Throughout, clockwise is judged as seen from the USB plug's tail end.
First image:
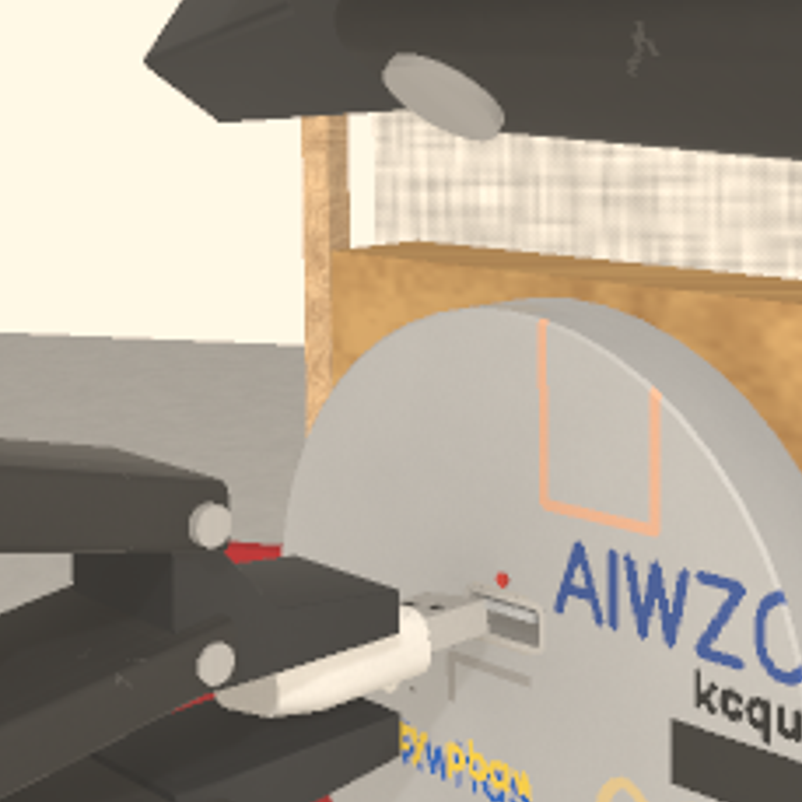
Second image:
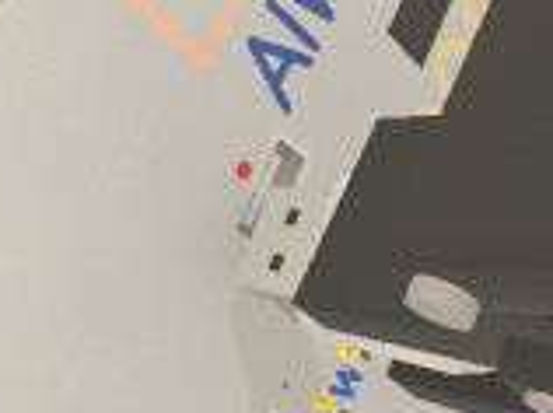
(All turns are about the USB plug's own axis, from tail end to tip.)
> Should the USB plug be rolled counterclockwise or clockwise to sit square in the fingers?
clockwise
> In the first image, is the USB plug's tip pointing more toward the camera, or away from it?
away
